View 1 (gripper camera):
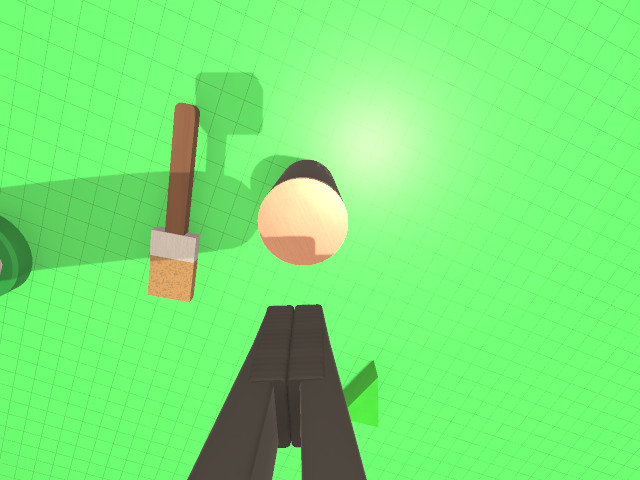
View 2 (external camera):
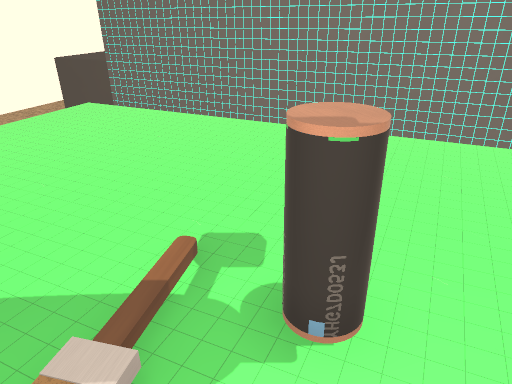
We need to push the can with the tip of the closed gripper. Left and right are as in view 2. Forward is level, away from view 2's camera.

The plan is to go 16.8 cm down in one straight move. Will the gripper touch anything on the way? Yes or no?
Yes
